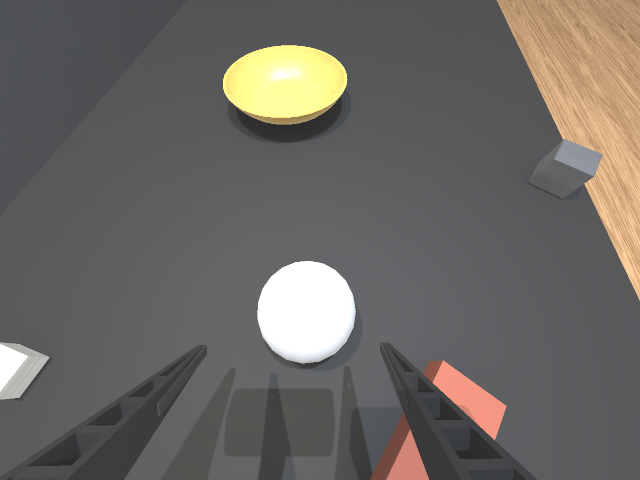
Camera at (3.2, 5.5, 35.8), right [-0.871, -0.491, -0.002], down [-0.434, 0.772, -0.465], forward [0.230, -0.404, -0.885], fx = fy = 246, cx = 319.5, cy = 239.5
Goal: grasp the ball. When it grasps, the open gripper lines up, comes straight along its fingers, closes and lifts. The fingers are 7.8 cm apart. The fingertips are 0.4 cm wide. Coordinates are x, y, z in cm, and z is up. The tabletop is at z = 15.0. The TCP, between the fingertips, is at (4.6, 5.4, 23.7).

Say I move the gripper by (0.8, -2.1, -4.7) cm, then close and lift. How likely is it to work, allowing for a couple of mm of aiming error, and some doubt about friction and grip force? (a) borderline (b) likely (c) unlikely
b

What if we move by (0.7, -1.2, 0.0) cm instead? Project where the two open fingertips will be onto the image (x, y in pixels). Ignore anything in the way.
(213, 317) and (376, 315)

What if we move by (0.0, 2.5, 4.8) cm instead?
(53, 435) and (381, 430)
